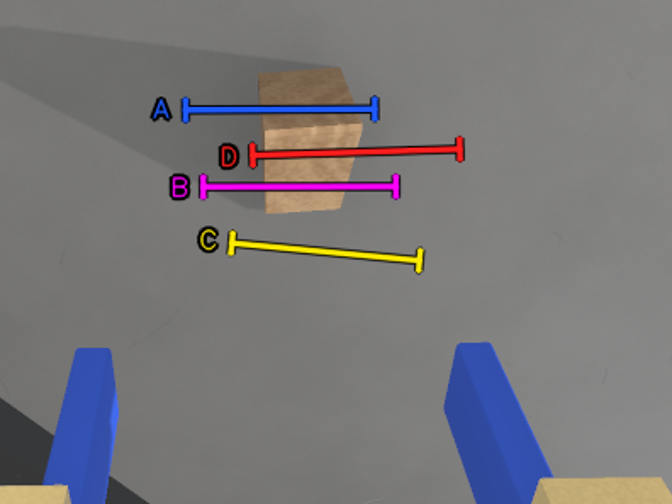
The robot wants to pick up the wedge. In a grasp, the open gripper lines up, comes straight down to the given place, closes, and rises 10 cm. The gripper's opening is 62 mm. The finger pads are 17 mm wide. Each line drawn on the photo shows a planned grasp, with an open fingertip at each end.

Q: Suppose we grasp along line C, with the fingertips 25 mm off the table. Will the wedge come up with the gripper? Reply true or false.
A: false
